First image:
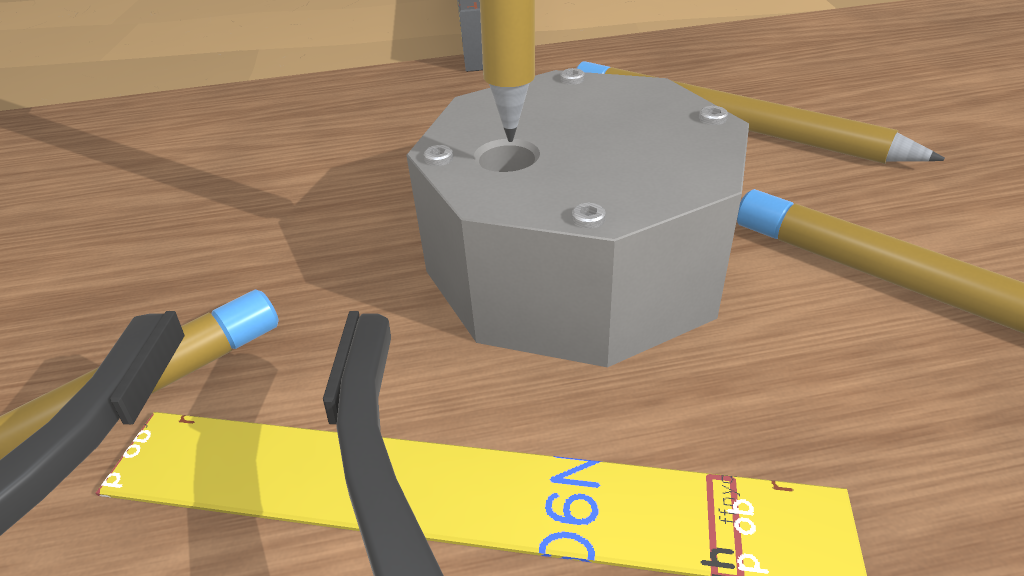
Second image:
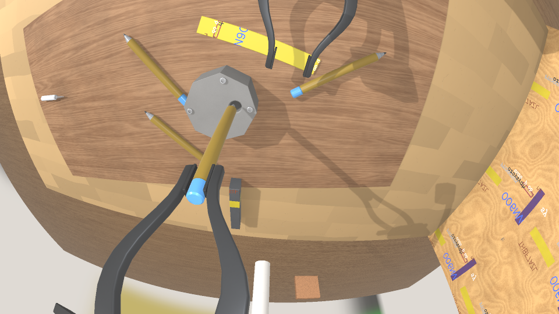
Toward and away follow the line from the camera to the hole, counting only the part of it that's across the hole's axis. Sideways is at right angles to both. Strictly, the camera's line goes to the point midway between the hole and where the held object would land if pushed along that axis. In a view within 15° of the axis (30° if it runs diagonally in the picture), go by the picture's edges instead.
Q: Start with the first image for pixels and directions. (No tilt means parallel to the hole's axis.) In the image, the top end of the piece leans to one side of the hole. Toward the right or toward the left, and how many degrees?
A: Toward the right, 2°
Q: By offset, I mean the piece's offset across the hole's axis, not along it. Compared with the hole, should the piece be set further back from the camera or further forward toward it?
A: Further back
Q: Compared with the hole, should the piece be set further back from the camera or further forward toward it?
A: Further back
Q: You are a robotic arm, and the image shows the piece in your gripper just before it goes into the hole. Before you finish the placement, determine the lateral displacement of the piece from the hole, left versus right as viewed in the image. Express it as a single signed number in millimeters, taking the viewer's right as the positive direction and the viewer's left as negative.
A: +1 mm
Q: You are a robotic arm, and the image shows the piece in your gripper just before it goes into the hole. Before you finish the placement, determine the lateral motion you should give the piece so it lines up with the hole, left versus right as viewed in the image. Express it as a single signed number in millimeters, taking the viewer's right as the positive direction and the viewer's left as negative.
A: -1 mm
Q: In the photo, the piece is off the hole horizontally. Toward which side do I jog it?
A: The left side
